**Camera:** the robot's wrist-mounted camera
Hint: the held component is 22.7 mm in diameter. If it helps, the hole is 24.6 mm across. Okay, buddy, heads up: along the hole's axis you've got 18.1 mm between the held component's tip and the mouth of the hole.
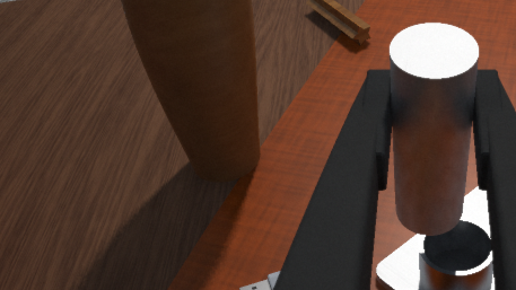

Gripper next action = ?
Swing the held component's top 8 deg further from the camera, pivoting on its lower end. Move the held component 10.0 mm to the right and 0.7 mm nearer to the camera. Then push it straight in.
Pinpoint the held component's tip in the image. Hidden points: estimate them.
(429, 207)
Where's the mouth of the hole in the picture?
(457, 244)
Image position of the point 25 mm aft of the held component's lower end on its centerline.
(430, 159)
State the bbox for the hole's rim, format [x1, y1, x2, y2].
[423, 220, 491, 271]
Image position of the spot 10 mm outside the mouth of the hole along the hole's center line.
(458, 226)
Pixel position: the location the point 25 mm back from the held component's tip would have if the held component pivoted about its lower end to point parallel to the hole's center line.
(429, 151)
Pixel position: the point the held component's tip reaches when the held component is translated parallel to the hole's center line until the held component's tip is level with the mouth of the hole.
(429, 242)
